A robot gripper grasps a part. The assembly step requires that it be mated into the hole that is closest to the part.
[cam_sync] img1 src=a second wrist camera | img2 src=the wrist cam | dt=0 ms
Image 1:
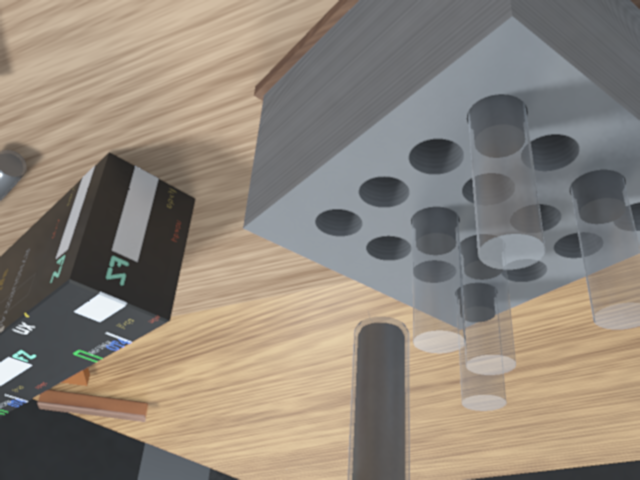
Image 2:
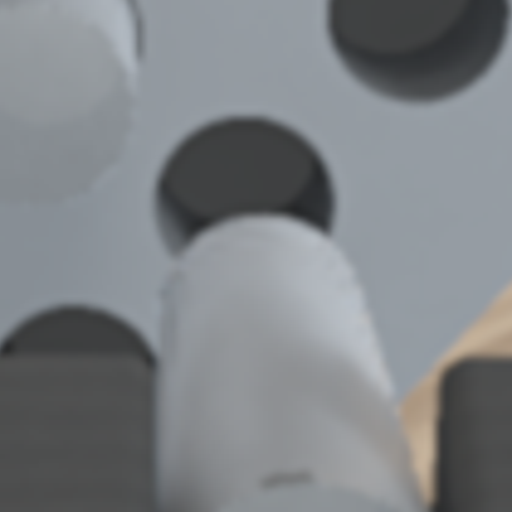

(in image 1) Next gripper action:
It's lined up and straight, so slide it straight in.
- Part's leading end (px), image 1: [381, 328]
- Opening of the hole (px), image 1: [384, 192]
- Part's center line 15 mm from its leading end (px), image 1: [380, 408]
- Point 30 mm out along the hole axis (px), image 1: [381, 323]
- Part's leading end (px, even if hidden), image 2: [260, 312]
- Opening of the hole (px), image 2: [244, 204]
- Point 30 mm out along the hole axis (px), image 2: [260, 308]
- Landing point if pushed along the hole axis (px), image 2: [244, 205]
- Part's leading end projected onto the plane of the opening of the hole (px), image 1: [384, 192]
